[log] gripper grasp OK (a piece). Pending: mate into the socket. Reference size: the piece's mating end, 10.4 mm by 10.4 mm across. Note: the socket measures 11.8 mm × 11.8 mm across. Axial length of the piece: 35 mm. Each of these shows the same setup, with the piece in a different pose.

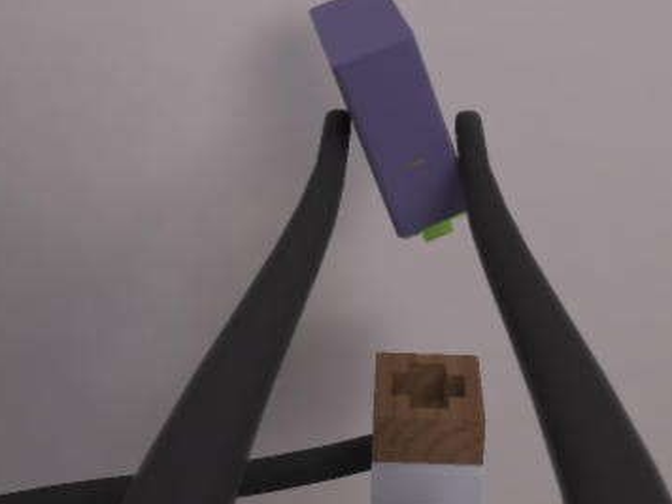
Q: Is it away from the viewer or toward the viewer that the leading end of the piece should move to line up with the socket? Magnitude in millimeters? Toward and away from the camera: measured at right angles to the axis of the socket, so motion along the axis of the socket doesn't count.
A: 1.4 mm toward

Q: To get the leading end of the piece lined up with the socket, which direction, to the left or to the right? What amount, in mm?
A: 0.5 mm right
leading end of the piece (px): (432, 220)
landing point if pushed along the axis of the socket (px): (425, 379)
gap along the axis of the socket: 28.1 mm

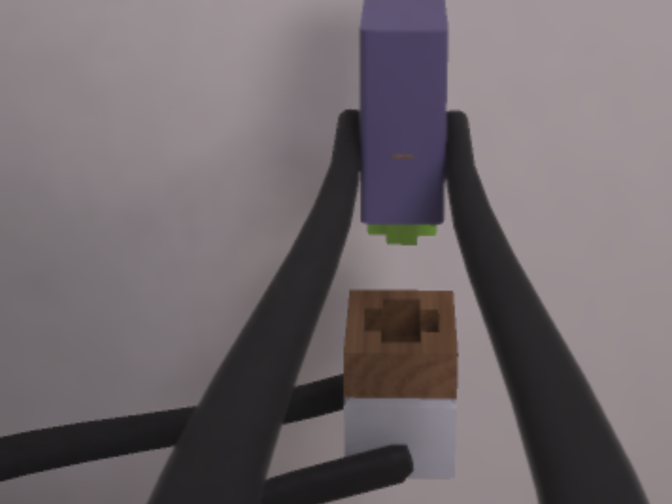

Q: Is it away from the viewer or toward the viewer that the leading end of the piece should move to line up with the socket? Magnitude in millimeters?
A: 0.0 mm

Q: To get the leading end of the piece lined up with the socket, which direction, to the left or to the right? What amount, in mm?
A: 0.0 mm
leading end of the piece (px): (402, 228)
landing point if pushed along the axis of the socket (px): (401, 320)
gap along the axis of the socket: 16.1 mm

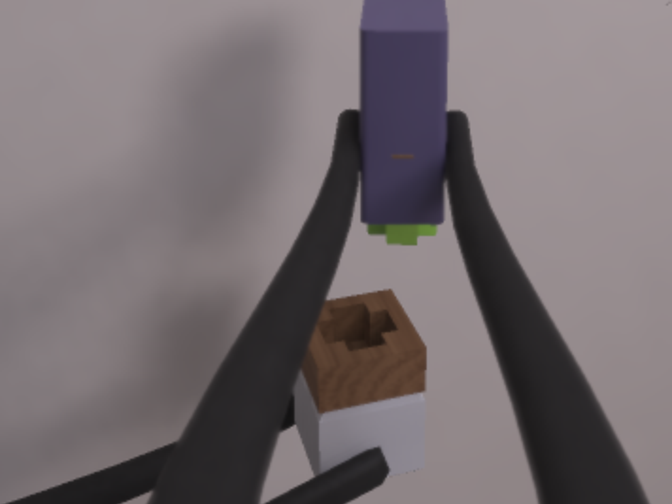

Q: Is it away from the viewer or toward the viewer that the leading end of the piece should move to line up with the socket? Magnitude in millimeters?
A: 0.8 mm away

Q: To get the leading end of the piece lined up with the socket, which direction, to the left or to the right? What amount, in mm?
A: 7.0 mm left
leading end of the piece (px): (402, 228)
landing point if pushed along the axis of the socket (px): (401, 329)
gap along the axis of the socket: 17.8 mm

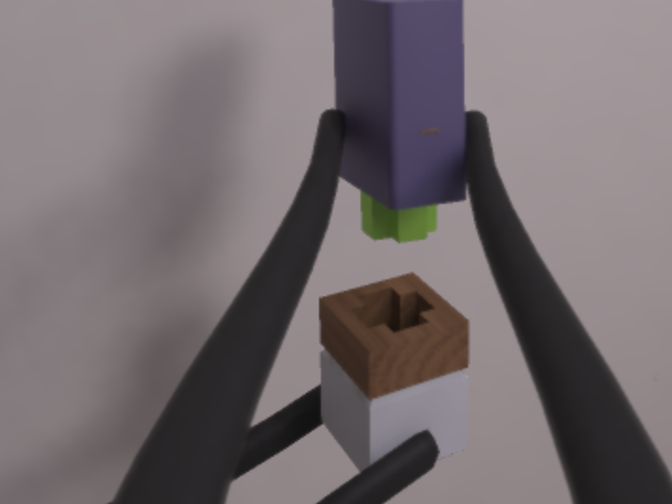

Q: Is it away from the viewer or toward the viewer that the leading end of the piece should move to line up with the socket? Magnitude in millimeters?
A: 2.1 mm away

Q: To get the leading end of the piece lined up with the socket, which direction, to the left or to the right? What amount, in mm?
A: 1.0 mm left
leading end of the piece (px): (399, 231)
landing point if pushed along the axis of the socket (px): (399, 316)
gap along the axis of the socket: 14.1 mm
